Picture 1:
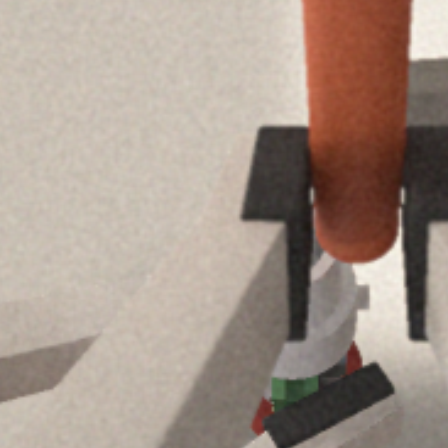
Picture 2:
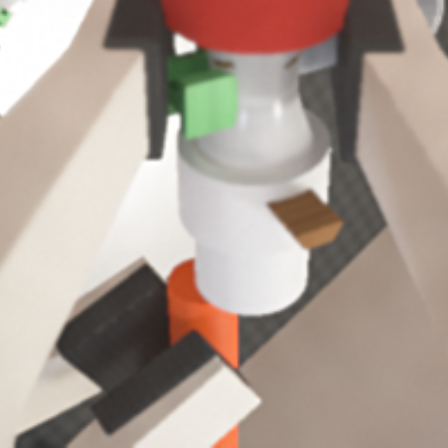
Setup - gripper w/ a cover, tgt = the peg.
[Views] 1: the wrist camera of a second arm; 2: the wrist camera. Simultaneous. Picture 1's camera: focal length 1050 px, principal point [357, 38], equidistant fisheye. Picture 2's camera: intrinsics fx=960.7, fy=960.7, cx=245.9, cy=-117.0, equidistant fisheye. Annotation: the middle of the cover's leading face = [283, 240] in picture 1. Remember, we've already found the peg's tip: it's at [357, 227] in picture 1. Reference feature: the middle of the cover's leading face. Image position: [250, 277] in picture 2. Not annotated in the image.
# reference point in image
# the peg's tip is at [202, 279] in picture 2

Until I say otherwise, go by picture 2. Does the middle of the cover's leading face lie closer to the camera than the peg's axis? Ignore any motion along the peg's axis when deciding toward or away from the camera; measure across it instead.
yes

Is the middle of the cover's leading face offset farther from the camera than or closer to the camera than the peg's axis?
closer

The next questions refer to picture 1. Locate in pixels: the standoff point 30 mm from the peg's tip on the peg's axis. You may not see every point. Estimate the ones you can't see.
[357, 319]

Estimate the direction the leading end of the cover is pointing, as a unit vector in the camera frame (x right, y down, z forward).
[0.00, -0.67, -0.74]

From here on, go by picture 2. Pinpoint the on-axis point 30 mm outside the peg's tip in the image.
[199, 142]

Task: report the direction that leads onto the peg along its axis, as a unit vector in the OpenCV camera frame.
[-0.01, 0.94, 0.35]

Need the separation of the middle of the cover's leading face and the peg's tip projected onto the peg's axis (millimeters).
8.7

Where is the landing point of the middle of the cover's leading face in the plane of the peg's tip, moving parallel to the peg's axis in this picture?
[250, 314]

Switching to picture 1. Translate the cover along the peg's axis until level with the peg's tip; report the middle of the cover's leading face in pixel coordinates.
[279, 210]

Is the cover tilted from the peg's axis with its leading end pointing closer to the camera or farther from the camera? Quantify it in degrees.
0.0°

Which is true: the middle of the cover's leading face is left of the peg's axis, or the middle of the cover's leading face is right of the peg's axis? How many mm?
11.1 mm left

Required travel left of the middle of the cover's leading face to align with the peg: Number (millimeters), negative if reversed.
-11.1
